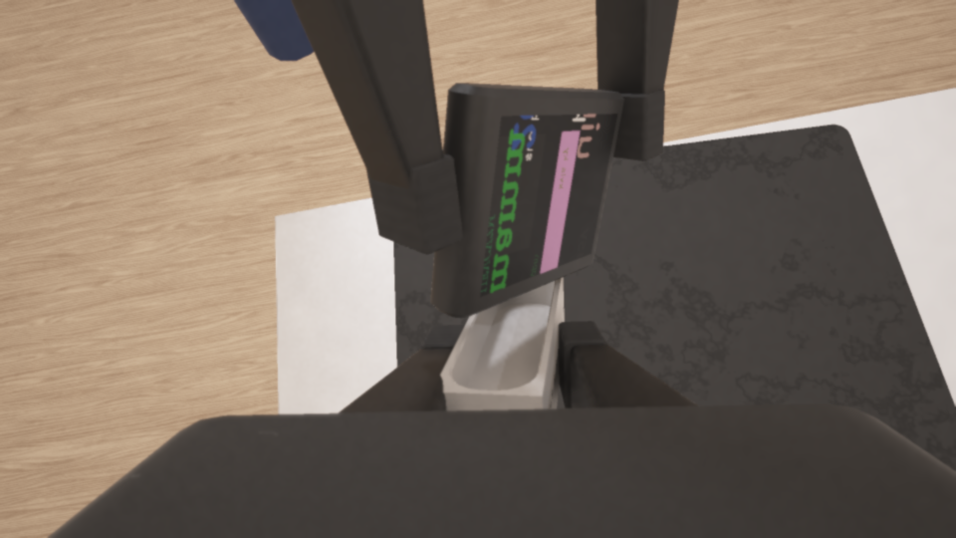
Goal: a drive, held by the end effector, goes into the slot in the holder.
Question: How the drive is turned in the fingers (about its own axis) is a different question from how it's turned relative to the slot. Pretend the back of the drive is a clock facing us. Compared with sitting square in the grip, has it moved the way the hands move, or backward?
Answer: It has moved backward, 7°.
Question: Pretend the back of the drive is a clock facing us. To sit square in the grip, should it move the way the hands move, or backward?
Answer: It should move the way the hands move, 7°.
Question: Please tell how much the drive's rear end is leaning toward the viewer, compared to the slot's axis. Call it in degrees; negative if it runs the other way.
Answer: 2
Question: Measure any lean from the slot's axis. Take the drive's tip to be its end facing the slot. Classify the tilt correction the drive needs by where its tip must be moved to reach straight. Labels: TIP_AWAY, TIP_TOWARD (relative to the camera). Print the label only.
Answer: TIP_TOWARD
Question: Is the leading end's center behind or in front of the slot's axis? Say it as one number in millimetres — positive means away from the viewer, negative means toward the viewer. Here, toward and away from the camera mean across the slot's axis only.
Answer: 9.8
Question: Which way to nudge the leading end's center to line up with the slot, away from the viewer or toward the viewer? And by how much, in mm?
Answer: toward, 9.8 mm
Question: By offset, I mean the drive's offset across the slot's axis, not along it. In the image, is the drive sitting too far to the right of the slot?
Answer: Yes
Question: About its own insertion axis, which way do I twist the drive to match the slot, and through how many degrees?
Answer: Counterclockwise, through 29 degrees.
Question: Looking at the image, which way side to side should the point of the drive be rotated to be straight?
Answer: Right
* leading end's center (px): (521, 283)
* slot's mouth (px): (511, 316)
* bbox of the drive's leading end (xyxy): [440, 258, 585, 317]
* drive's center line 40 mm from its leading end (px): (543, 126)
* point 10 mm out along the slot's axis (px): (509, 278)
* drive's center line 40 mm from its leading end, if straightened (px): (512, 125)
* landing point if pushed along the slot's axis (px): (522, 300)
